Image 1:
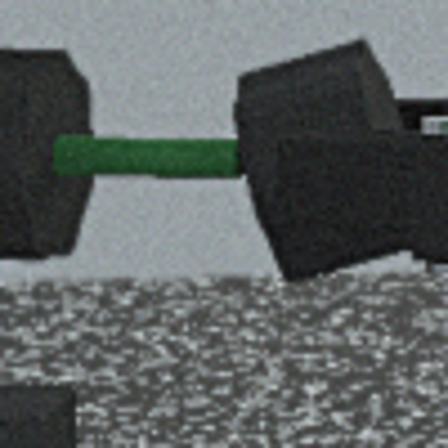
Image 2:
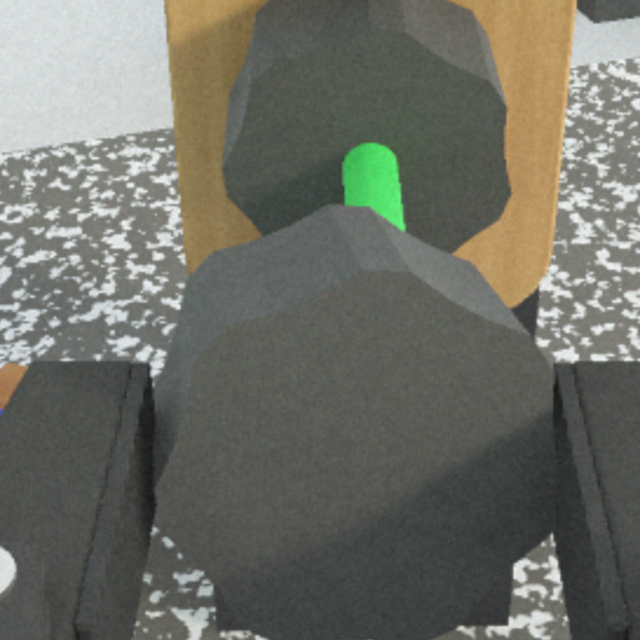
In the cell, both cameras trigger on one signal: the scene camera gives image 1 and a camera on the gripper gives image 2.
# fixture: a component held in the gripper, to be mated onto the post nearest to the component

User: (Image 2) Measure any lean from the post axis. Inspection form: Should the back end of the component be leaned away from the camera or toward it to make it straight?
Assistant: The back end should be leaned 15.6° away from the camera.
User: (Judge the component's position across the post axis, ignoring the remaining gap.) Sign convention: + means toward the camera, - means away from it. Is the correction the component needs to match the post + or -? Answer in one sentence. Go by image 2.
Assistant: The correction is +.
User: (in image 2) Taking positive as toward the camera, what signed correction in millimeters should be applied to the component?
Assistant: +2 mm
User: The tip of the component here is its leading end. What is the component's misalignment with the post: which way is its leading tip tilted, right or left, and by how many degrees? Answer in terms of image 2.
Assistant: Left, 7.8 degrees
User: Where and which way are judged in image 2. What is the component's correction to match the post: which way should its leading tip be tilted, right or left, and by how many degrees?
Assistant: Right, 7.8 degrees
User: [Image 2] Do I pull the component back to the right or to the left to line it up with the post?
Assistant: right
